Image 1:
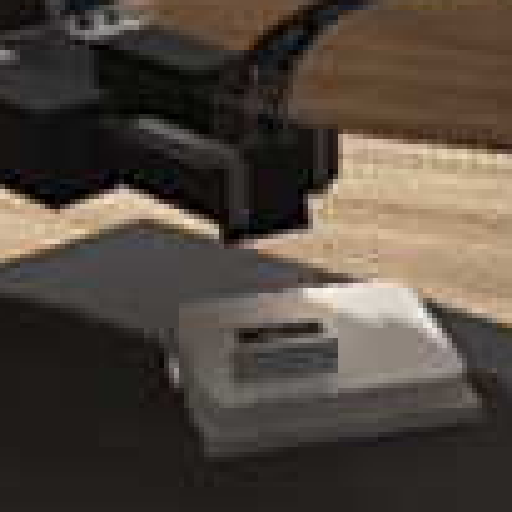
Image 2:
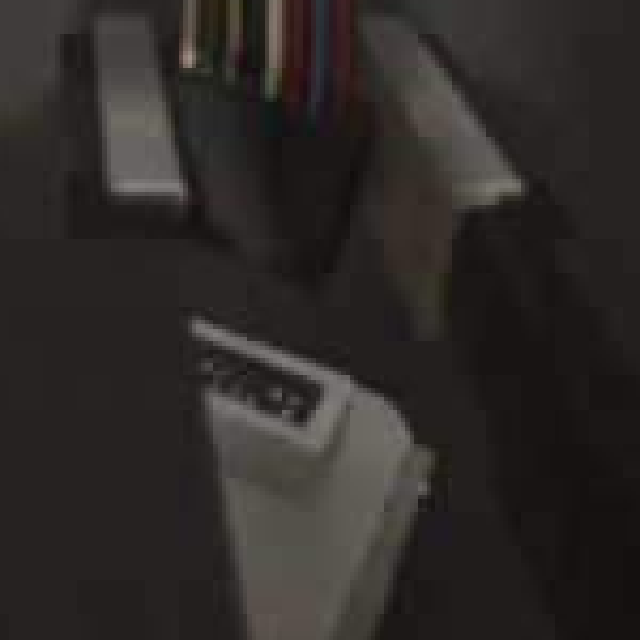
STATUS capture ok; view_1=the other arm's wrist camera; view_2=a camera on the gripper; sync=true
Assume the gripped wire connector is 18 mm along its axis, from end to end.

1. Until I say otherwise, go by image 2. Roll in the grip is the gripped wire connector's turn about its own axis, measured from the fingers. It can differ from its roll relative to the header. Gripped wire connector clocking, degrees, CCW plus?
-32°

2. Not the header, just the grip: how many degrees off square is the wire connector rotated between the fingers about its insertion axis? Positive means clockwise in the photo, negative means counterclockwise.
32°

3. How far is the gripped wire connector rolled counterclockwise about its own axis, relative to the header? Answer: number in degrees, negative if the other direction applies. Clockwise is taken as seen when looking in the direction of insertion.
-1

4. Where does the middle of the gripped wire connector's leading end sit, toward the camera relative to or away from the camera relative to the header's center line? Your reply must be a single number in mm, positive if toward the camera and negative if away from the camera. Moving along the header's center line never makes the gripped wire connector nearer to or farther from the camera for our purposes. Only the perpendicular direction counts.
+4.6

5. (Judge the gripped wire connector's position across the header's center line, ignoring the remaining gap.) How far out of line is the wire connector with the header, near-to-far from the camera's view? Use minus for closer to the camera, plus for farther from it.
-4.6 mm

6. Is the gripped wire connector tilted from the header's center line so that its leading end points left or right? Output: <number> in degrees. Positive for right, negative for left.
-4

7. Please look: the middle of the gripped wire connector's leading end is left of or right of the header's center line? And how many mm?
left, 0.5 mm

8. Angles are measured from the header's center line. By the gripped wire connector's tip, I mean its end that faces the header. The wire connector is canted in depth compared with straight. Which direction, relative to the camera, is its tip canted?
Away from the camera

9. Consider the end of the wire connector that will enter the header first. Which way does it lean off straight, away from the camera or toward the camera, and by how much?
Away from the camera, 6°
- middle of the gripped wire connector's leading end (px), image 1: [266, 232]
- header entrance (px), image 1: [279, 332]
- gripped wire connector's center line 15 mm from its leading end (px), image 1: [255, 161]
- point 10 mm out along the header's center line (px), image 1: [277, 290]
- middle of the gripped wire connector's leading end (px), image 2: [237, 237]
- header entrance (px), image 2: [229, 372]
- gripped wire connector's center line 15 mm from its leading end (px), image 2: [259, 113]
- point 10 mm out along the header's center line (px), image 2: [236, 299]
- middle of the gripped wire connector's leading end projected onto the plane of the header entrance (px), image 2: [221, 401]
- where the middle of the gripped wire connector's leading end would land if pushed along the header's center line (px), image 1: [270, 324]
